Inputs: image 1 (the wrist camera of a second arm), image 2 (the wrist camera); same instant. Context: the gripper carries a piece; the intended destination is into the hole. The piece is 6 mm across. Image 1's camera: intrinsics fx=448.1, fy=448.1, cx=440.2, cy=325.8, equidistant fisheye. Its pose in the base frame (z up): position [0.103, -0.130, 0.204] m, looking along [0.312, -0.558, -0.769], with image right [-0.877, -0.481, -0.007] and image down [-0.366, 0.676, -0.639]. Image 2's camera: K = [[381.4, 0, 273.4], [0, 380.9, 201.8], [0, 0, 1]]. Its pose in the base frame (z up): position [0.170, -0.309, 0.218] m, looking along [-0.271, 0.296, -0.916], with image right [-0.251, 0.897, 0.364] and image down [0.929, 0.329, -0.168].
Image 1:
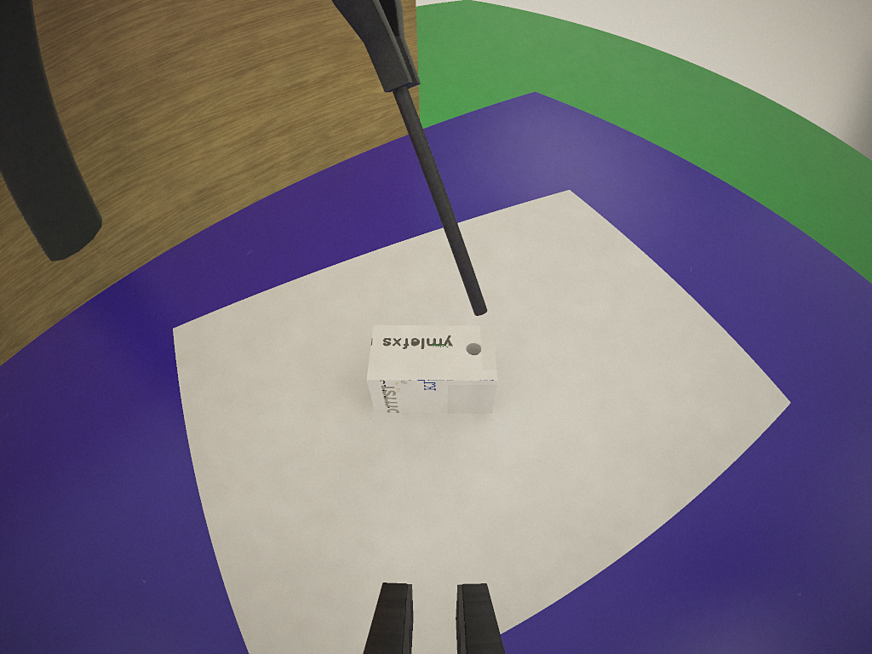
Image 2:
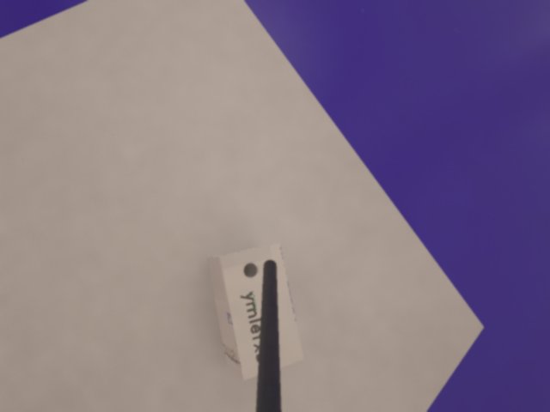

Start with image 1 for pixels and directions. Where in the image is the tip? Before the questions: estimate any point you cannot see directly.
(480, 312)
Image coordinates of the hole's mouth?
(473, 348)
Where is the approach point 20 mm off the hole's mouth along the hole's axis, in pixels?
(476, 321)
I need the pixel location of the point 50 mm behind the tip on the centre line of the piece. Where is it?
(442, 204)
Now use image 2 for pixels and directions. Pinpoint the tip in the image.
(270, 265)
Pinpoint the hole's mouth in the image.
(250, 270)
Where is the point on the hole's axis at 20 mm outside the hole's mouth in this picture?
(264, 270)
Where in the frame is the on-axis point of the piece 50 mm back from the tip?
(269, 330)
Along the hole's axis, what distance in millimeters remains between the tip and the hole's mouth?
27 mm
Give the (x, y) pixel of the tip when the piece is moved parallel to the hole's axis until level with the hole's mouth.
(251, 266)
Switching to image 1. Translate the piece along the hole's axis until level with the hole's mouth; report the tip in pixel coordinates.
(477, 349)
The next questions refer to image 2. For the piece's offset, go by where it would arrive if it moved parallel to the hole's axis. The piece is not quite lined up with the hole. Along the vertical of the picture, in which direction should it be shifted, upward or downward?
Downward
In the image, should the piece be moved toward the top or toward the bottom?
Bottom
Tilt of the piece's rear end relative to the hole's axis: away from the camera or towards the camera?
towards
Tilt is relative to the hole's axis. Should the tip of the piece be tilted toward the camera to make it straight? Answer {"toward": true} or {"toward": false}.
{"toward": true}
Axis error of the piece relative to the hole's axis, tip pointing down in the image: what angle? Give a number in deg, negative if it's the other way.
-24
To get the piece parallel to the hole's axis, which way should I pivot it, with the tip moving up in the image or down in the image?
down
